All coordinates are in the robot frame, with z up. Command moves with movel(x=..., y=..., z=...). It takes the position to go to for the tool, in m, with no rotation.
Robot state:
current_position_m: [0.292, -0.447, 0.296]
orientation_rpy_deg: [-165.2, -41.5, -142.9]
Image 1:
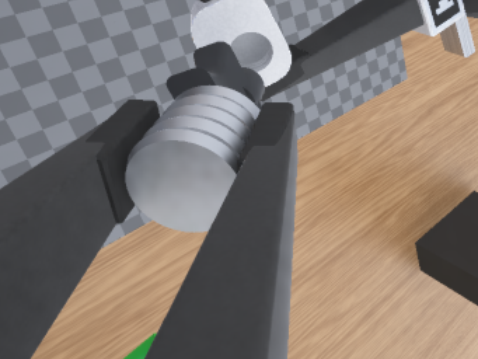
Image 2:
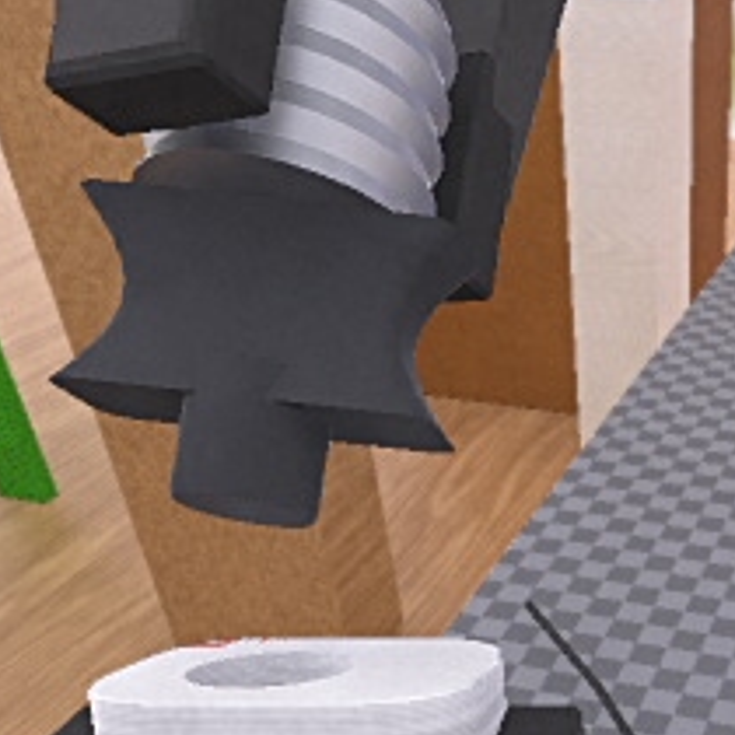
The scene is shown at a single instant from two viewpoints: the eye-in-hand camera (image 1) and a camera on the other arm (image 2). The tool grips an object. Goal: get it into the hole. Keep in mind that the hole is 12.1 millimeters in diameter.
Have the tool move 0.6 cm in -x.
movel(x=0.286, y=-0.447, z=0.296)
